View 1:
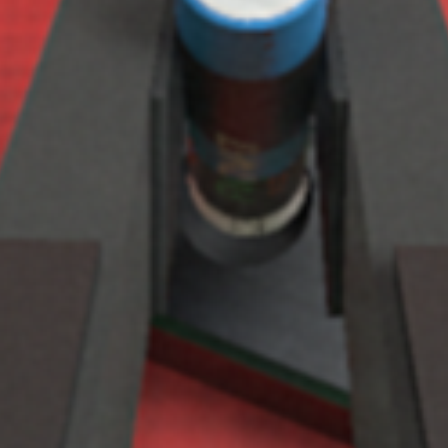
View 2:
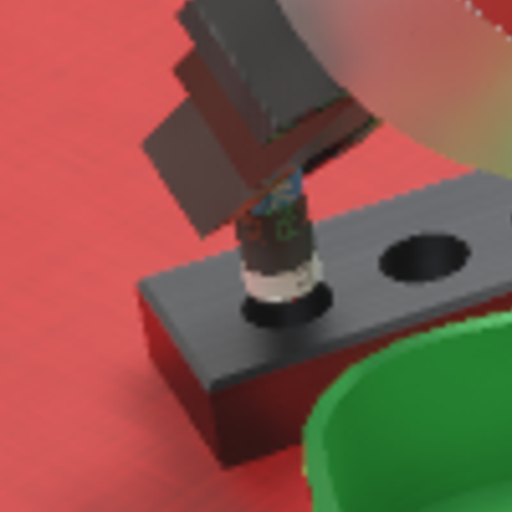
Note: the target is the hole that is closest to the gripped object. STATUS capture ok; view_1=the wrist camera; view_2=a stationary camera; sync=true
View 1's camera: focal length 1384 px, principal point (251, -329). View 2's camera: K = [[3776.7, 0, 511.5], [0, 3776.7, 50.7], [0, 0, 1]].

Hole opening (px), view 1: (244, 192)
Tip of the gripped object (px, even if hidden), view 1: (248, 176)
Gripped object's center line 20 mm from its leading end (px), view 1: (249, 91)
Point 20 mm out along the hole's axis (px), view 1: (252, 107)
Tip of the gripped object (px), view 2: (283, 280)
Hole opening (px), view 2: (287, 303)
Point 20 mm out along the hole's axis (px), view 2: (265, 180)
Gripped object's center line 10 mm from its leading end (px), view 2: (272, 221)
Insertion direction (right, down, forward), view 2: [0.12, 0.87, 0.48]
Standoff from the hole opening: 3.4 mm
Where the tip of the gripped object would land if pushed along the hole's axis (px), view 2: (287, 301)
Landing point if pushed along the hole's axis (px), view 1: (246, 189)
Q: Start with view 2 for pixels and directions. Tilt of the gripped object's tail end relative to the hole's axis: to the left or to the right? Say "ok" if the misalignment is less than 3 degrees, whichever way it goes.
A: ok
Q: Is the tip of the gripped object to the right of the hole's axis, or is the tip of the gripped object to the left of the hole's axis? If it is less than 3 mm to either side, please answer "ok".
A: ok
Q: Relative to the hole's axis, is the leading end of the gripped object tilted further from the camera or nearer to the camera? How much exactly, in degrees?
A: Further, 2.0 degrees
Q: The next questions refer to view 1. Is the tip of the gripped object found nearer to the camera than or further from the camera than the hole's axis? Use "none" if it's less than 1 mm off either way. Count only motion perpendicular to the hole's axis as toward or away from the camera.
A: none
